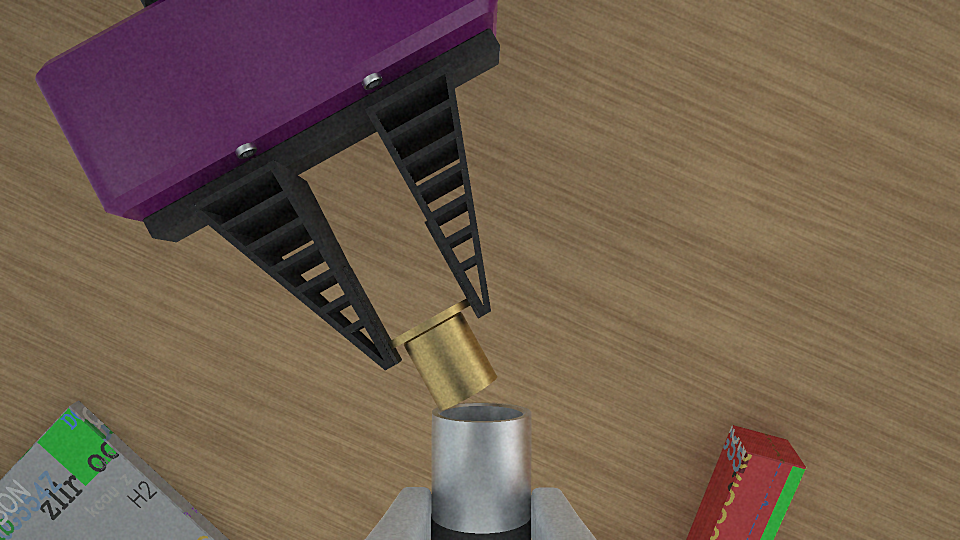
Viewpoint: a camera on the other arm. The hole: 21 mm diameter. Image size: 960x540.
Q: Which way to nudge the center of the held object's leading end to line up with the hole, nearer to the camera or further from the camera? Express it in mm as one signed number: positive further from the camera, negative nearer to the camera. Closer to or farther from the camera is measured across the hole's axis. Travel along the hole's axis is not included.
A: 1.4
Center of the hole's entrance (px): (481, 411)
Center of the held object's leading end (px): (468, 392)
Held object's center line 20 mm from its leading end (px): (429, 323)
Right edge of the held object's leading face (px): (497, 376)
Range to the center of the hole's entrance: 15.9 cm
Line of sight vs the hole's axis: 79°
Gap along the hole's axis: 4.9 mm
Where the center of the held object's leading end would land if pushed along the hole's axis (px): (468, 412)
